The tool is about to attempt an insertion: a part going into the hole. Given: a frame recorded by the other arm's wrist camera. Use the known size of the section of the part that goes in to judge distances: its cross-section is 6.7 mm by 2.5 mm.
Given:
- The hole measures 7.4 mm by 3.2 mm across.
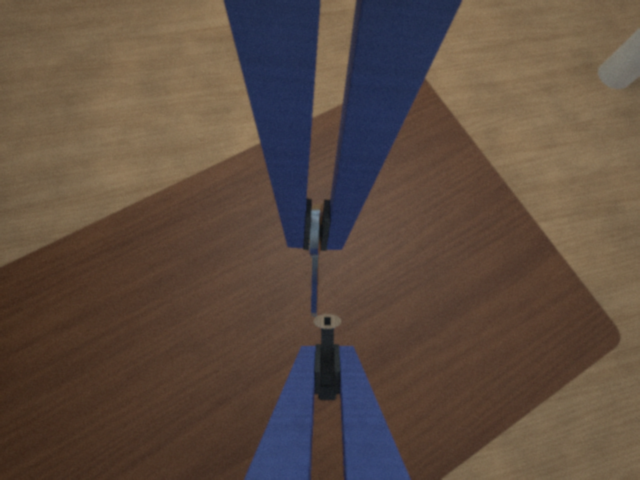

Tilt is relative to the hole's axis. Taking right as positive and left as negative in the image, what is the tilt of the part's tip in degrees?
-2°
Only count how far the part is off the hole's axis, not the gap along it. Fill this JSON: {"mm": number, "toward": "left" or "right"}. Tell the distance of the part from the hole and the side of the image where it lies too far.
{"mm": 6.0, "toward": "left"}
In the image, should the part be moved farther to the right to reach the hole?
Yes
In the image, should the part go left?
No
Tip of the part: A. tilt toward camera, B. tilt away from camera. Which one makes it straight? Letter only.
B
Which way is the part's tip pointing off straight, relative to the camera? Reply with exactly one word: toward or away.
toward
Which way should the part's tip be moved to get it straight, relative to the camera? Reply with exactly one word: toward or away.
away
